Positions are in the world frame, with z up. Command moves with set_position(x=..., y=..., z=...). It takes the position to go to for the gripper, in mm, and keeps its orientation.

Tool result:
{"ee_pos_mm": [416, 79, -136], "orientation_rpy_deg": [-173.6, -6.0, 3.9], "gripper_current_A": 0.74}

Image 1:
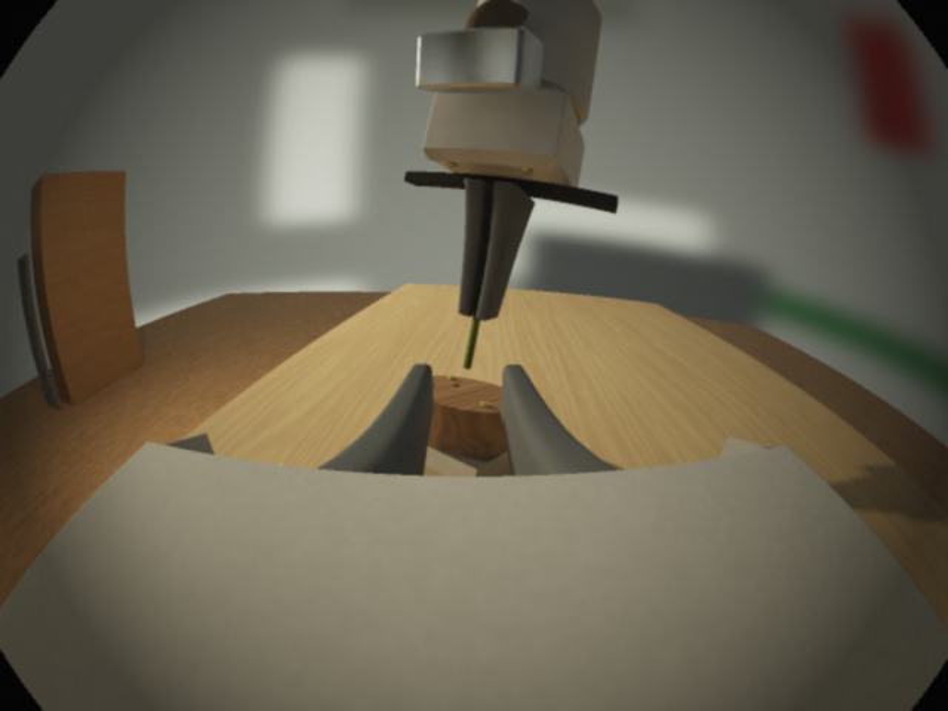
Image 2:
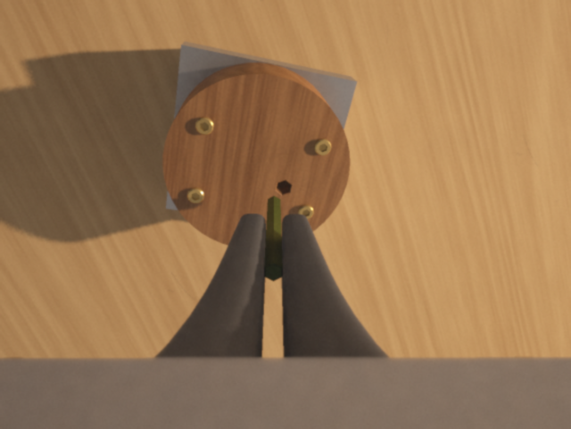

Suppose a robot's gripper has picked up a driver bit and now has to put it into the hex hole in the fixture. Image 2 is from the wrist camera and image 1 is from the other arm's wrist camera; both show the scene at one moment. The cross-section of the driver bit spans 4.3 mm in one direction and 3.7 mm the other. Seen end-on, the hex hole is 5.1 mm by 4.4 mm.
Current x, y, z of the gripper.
[416, 79, -136]
